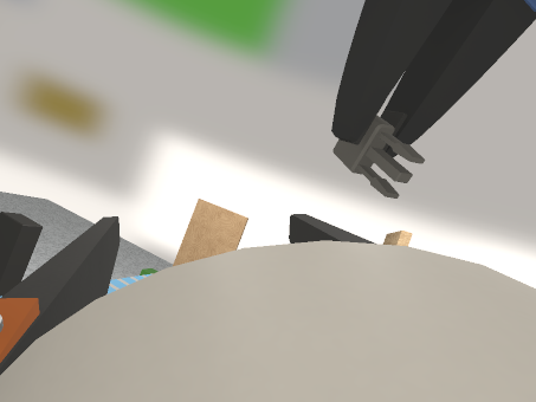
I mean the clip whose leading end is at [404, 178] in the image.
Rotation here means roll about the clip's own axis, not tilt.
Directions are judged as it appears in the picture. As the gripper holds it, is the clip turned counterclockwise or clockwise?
counterclockwise
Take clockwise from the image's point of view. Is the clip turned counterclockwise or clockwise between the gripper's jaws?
counterclockwise
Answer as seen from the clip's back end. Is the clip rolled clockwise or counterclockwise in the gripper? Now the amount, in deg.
17° clockwise
